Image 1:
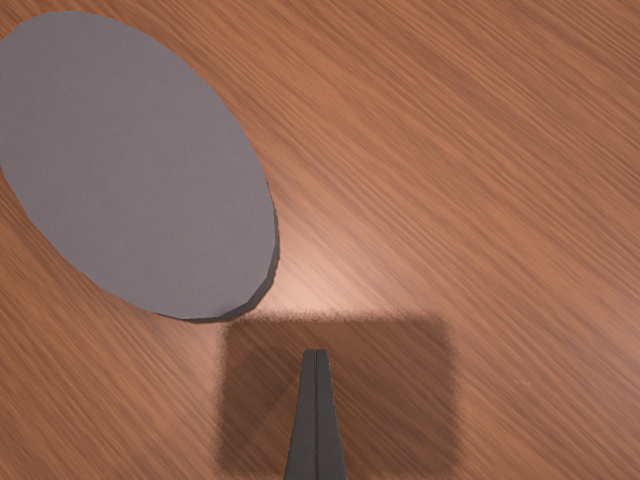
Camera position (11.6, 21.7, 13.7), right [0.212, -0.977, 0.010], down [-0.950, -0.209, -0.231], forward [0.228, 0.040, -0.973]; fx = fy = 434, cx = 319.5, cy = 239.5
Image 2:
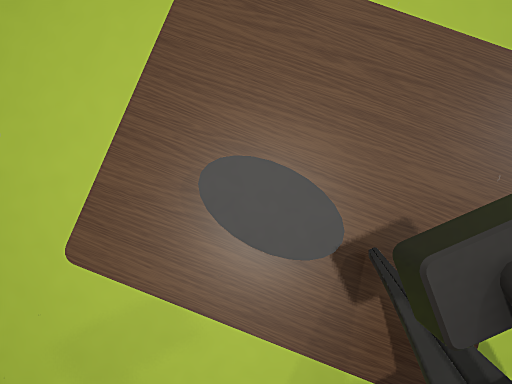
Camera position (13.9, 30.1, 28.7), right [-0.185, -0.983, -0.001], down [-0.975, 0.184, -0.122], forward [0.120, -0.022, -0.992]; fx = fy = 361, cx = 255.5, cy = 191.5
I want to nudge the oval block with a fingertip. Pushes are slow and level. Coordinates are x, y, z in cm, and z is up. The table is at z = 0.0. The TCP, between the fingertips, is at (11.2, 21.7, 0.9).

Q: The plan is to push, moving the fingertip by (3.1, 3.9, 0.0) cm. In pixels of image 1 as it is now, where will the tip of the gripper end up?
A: (212, 225)

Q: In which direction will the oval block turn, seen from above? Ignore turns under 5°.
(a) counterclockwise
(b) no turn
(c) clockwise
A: b
